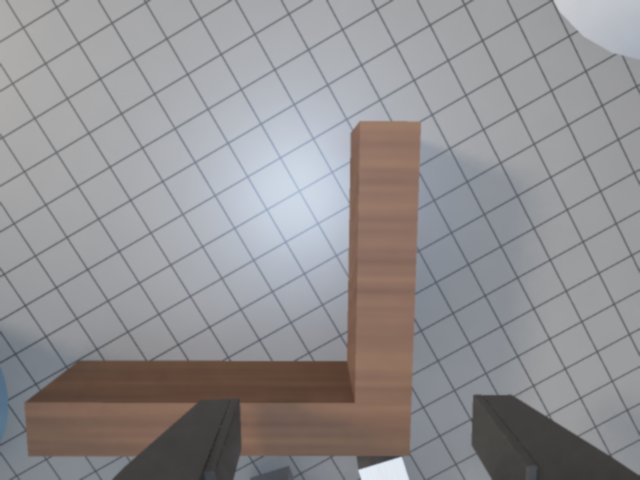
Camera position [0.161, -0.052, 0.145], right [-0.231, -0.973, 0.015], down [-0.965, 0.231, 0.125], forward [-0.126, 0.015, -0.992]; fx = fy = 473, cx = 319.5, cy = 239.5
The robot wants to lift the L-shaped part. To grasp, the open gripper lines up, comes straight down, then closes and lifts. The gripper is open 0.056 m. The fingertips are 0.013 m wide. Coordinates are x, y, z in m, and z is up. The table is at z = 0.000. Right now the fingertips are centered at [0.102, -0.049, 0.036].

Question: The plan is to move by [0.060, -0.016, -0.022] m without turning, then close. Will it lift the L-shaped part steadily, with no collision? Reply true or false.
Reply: true
